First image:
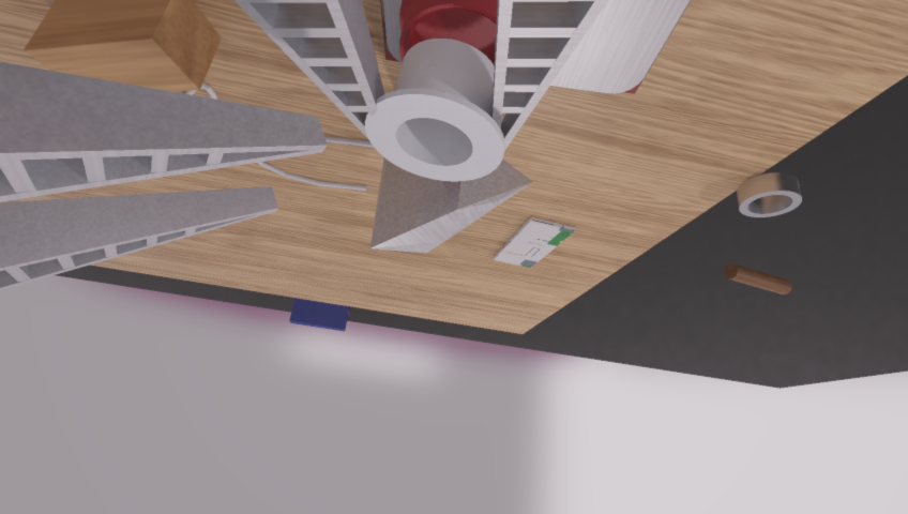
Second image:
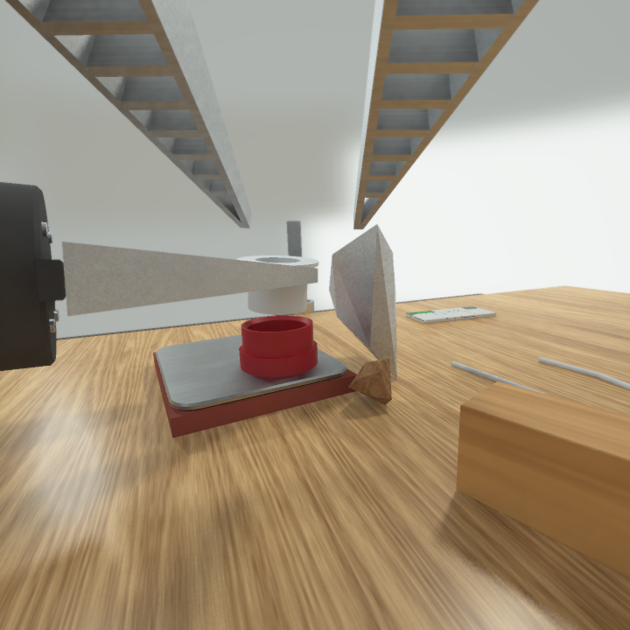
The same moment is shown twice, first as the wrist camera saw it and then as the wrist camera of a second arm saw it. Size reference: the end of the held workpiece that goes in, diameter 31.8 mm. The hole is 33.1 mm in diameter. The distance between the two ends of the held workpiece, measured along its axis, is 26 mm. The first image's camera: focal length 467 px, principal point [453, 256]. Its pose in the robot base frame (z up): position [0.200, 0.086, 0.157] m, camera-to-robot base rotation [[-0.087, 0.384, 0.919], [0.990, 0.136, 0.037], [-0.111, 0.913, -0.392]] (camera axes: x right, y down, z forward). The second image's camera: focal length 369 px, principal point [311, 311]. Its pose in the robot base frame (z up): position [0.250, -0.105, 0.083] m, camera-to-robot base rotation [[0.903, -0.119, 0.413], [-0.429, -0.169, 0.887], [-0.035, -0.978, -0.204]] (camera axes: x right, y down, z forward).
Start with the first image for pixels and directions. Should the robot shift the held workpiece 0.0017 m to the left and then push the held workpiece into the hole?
Not yet. That move goes the wrong way. Swing the held workpiece's tail end 4.2° to the right and 2.5° toward the viewer, pivoting on its leading end. Move the held workpiece 0.0017 m to the right. Then guide it straight in.
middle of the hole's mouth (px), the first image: [458, 57]
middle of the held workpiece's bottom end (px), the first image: [450, 77]
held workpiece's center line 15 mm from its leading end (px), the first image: [441, 115]
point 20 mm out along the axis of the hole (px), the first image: [451, 104]
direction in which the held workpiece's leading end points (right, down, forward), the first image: [0.19, -0.92, 0.35]
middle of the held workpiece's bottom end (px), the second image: [277, 307]
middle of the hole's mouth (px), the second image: [277, 323]
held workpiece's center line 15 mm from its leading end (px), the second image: [277, 280]
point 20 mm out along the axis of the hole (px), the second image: [275, 287]
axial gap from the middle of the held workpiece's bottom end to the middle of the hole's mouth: 0.0092 m
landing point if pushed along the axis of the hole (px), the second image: [278, 323]
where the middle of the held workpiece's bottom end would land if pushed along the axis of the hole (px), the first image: [453, 56]
